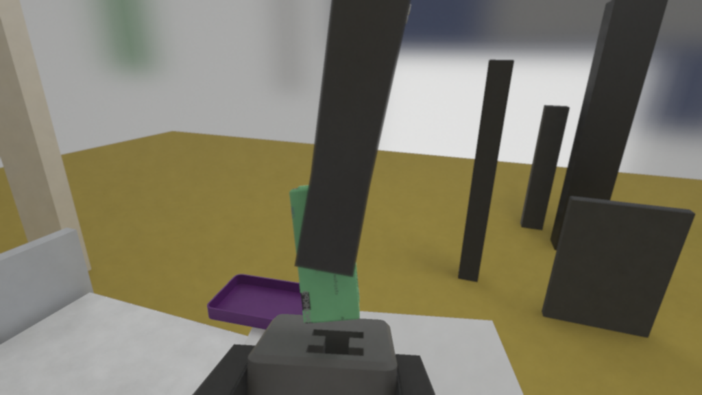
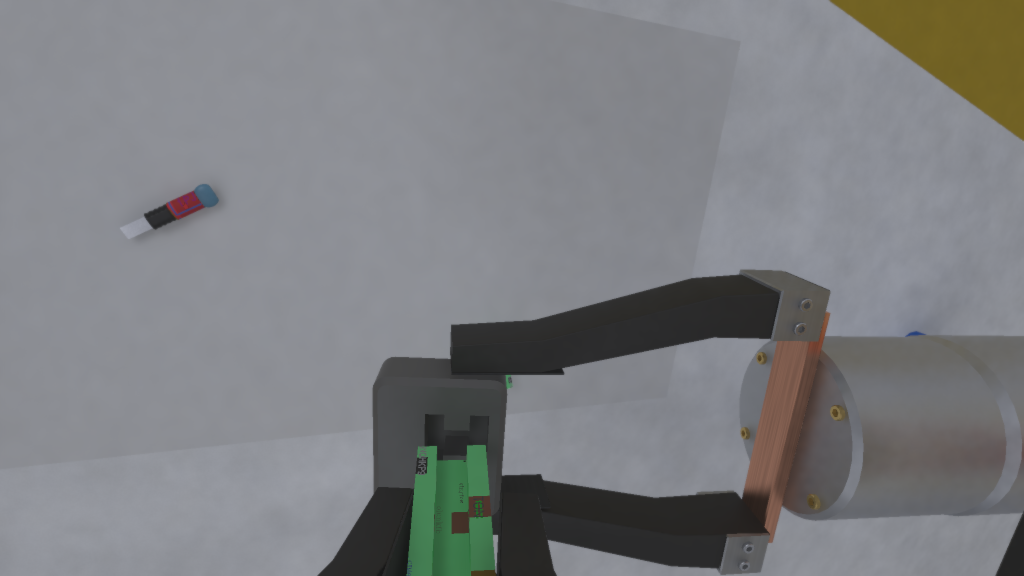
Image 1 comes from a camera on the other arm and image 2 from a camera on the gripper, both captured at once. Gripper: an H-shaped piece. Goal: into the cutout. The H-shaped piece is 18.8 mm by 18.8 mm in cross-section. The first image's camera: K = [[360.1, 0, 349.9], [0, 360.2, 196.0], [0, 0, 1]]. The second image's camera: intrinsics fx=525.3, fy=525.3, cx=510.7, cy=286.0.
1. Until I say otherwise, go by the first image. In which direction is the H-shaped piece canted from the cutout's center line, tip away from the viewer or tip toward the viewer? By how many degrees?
away, 3°
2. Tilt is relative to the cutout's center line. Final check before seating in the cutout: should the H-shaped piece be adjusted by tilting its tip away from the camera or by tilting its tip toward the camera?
It should be adjusted by tilting its tip 3° toward the camera.
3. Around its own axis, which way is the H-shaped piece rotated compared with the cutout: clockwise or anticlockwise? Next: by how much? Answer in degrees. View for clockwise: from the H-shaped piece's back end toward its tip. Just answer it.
anticlockwise, 1°
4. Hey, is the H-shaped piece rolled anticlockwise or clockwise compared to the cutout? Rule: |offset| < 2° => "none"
none
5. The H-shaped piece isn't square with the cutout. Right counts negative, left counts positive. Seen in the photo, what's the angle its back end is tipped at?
8°
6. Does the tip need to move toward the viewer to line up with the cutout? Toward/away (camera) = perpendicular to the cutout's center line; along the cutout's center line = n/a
yes
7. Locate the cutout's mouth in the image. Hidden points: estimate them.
x=336, y=341
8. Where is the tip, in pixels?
x=333, y=310
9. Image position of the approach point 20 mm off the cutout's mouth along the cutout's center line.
x=339, y=286
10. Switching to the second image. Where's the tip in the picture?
x=451, y=469
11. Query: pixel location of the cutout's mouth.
x=456, y=443
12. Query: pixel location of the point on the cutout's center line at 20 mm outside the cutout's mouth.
x=452, y=485
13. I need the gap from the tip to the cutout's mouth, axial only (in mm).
10.8 mm
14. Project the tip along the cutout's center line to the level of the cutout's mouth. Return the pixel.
x=453, y=447
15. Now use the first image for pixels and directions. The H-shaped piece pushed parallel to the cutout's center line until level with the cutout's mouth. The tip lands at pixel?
x=332, y=340
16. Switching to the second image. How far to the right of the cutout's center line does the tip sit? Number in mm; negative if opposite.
-0.6
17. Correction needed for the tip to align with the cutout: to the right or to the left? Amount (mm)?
right, 0.6 mm
